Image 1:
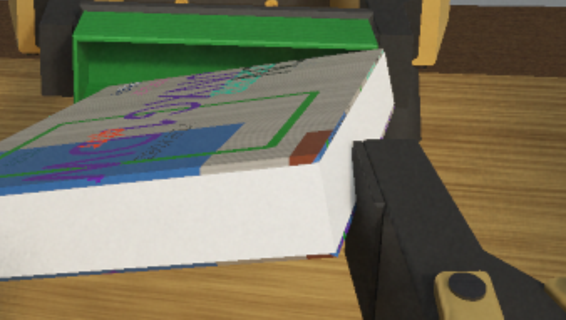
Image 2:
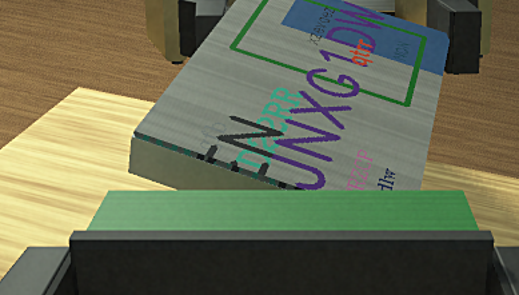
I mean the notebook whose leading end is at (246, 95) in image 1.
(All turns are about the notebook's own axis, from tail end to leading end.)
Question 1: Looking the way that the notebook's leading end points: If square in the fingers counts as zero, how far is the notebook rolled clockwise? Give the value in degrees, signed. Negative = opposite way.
-11
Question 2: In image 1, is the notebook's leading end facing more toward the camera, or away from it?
Away
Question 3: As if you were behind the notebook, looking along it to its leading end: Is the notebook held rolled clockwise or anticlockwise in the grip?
Anticlockwise
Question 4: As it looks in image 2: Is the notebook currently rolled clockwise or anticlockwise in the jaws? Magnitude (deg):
Clockwise, 11 degrees
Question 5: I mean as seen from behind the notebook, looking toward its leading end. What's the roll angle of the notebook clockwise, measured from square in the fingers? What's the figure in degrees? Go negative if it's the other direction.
-11
